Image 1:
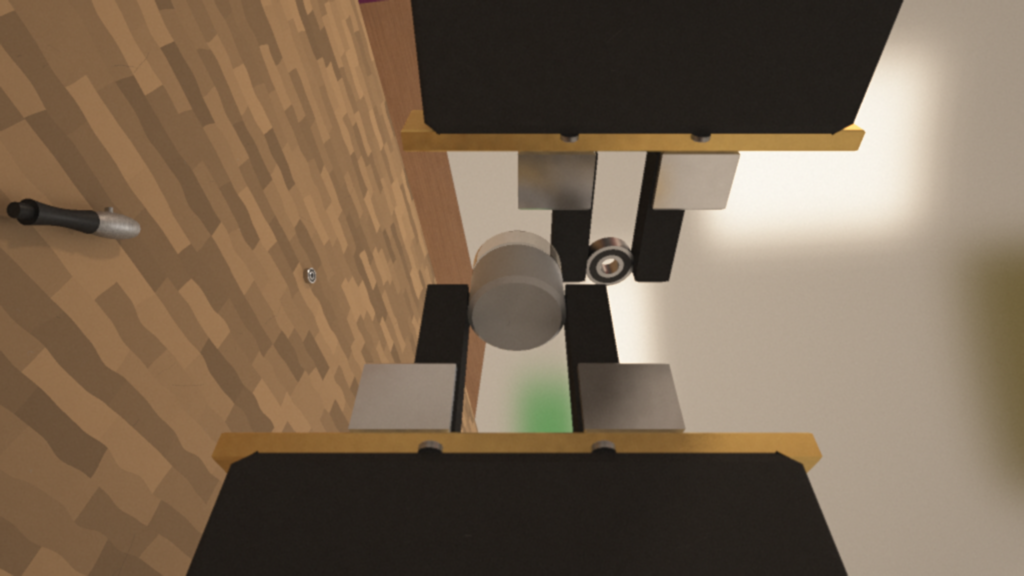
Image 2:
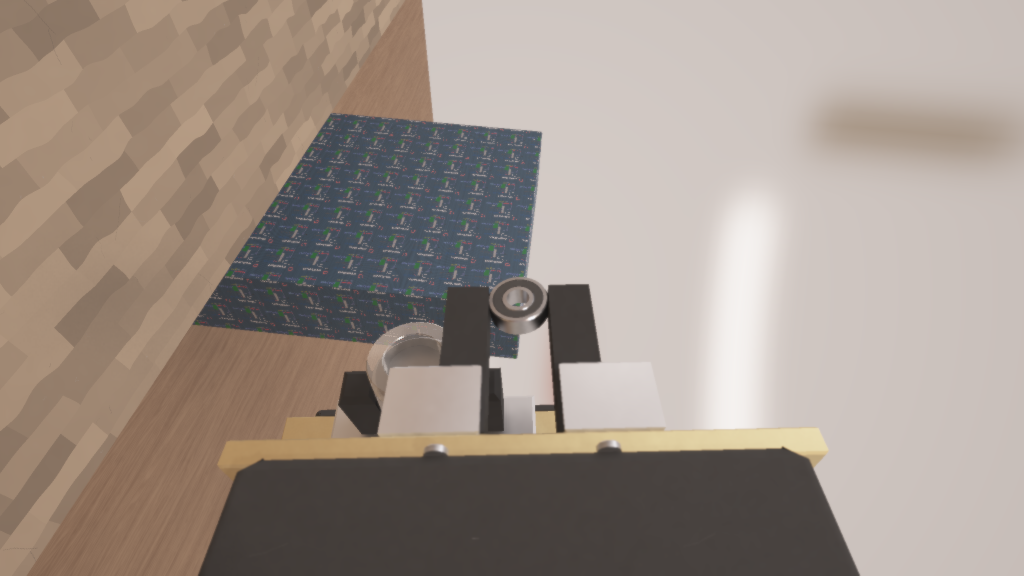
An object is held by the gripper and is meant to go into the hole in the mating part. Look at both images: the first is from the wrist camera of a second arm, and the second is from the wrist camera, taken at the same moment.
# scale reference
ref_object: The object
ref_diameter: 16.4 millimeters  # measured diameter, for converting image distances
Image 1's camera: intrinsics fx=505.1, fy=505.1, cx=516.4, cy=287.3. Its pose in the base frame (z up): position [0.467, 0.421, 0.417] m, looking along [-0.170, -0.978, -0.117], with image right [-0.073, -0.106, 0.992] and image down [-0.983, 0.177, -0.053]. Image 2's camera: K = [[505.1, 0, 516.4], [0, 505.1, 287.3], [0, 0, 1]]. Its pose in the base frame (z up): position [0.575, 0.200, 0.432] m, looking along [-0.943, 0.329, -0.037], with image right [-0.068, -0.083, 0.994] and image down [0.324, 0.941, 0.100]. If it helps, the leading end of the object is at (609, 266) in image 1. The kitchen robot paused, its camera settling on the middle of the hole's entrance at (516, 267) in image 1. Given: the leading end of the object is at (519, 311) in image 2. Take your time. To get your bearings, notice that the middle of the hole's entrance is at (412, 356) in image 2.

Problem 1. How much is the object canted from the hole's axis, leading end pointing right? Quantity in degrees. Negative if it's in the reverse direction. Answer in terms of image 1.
4

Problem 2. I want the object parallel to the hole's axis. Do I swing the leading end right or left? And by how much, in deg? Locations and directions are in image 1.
left, 4 deg

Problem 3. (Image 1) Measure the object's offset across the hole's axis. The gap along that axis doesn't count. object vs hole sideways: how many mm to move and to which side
29.2 mm, left

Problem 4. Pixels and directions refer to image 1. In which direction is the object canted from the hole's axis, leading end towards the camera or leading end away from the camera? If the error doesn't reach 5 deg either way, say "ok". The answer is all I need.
ok

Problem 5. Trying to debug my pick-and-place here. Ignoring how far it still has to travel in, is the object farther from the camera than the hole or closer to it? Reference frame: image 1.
Farther

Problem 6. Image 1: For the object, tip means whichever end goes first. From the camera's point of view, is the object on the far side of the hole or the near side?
The far side

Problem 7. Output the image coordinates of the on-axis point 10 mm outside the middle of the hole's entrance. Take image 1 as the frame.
(516, 249)

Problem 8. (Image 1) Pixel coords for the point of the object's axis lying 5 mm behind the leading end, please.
(606, 257)

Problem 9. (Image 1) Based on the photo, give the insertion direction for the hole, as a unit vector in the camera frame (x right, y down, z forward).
[0.00, 0.60, -0.80]

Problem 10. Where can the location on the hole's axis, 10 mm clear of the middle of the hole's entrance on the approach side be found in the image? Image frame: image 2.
(406, 335)

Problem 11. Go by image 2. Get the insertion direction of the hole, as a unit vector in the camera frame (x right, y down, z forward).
[0.02, 0.69, 0.72]

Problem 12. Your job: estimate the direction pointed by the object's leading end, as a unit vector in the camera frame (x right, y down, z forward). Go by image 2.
[0.08, 0.67, 0.74]

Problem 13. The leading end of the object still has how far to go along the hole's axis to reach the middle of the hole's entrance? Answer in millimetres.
10.7 mm

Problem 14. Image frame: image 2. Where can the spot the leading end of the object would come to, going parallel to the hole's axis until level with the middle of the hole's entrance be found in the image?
(520, 334)

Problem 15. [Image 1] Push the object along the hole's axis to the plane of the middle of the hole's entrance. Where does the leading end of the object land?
(614, 285)

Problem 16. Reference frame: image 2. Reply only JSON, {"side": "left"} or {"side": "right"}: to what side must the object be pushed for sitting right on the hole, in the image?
{"side": "left"}

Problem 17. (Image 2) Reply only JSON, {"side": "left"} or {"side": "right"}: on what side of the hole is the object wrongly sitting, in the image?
{"side": "right"}
